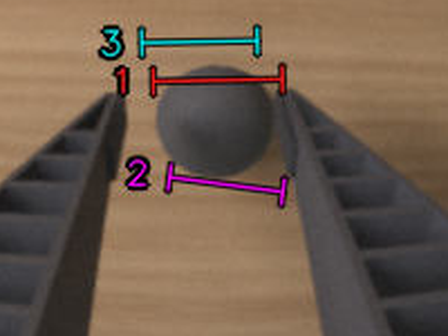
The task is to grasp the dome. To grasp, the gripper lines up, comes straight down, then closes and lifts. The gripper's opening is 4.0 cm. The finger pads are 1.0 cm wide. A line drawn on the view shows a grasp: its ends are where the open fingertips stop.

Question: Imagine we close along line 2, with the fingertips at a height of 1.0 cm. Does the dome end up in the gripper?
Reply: No
